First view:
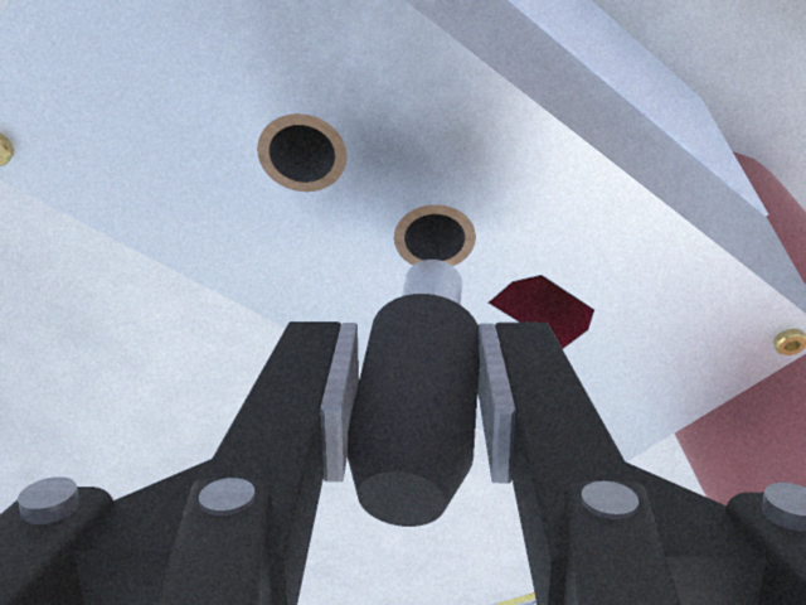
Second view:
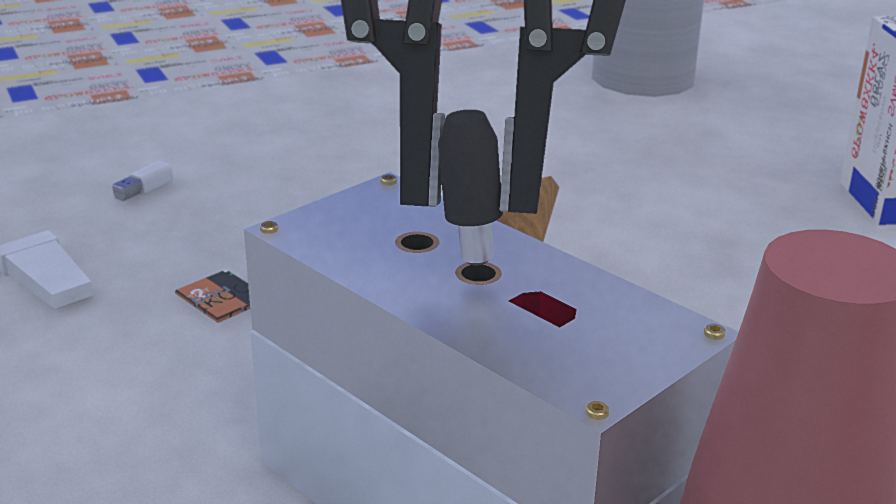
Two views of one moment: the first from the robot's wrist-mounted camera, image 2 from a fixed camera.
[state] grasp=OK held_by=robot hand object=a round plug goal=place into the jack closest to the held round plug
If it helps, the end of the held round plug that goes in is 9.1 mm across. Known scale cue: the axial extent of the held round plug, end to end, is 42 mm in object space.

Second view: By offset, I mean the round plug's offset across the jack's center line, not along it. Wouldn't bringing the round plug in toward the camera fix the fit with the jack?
No
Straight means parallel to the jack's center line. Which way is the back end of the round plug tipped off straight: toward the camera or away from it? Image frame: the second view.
The back end is tipped away from the camera.
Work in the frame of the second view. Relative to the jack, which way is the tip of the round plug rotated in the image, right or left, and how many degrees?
Right, 6 degrees
